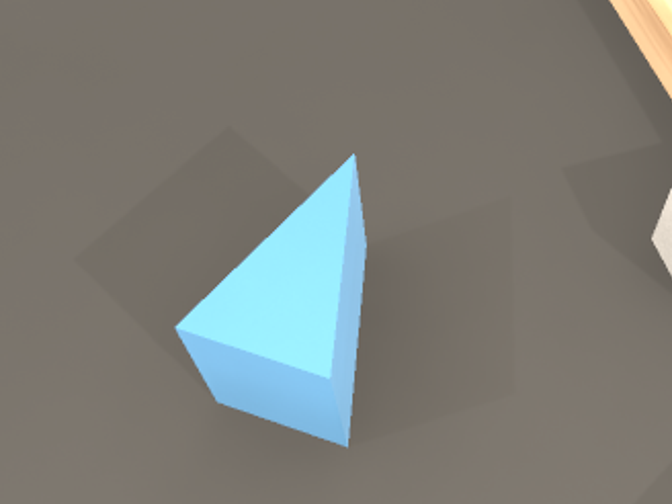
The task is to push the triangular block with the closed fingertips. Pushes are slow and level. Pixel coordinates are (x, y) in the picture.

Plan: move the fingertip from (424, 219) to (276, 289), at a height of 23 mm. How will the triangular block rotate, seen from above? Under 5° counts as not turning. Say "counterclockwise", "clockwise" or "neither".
counterclockwise
